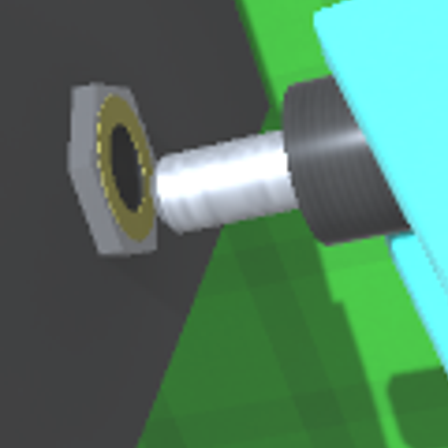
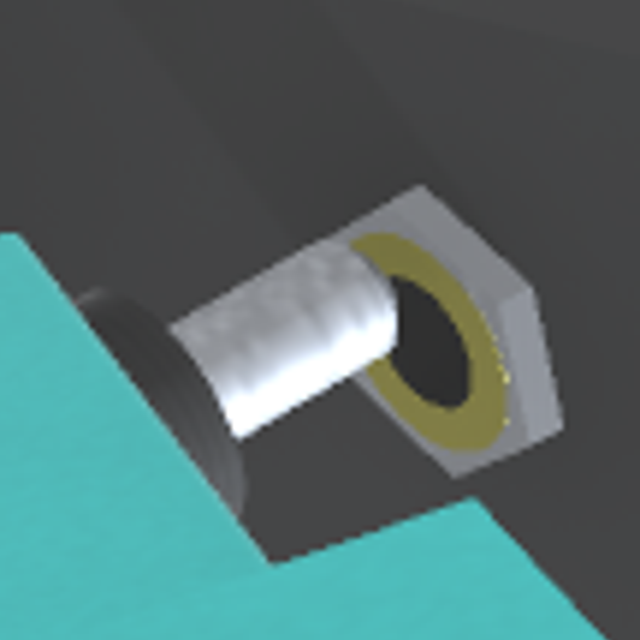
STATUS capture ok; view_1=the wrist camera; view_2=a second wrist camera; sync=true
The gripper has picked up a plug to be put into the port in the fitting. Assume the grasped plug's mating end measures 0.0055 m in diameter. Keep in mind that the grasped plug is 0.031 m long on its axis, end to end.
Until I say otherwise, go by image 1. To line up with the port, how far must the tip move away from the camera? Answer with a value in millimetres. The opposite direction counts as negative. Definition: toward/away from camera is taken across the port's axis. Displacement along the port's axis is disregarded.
-2.1
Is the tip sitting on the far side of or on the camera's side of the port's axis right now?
far side
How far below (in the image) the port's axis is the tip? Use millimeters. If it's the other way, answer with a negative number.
+2.4
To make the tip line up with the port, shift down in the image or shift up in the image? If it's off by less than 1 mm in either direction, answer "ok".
up
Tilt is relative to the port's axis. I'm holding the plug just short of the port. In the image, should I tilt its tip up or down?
Up
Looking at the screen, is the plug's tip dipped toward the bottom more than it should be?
Yes
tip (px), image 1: [162, 196]
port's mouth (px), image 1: [126, 168]
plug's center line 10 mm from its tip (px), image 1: [297, 167]
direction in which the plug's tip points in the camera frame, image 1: [-0.87, 0.21, 0.45]
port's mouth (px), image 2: [421, 342]
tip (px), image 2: [366, 288]
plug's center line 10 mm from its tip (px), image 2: [174, 399]
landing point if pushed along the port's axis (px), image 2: [393, 274]
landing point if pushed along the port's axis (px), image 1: [143, 200]
